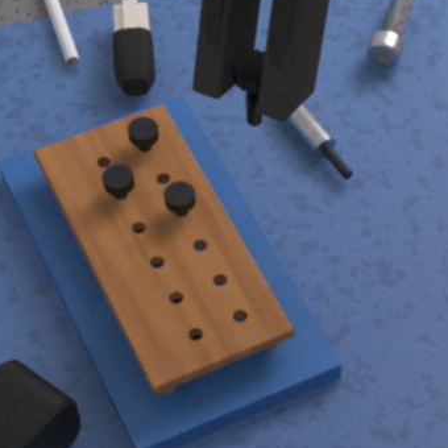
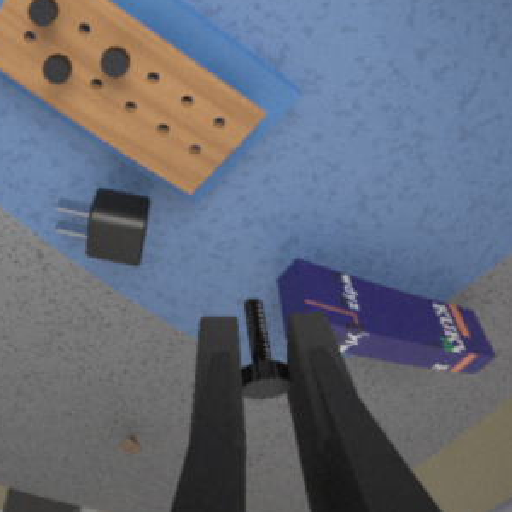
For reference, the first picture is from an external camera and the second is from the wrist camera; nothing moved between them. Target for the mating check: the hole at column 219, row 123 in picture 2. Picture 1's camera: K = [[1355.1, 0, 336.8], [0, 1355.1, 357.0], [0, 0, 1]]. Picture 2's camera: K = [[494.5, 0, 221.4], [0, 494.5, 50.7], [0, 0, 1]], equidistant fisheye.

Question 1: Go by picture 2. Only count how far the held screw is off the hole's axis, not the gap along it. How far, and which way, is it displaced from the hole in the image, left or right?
6 mm right

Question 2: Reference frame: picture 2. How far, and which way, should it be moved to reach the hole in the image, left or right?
6 mm left

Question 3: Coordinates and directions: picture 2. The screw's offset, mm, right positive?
6 mm

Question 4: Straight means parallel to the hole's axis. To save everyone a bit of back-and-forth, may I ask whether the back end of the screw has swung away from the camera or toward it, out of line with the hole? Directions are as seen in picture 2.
Away

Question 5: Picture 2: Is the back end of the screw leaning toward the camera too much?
No

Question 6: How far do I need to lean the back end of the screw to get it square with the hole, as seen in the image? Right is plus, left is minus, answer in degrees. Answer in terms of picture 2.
-3°

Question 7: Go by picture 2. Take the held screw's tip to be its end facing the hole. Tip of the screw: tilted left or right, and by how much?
Left by 3°

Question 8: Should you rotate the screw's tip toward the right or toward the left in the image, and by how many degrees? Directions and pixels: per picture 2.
Toward the right, 3°

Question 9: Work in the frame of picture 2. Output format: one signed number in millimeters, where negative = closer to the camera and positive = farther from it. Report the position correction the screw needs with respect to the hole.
4

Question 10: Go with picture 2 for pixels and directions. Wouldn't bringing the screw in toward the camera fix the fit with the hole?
No
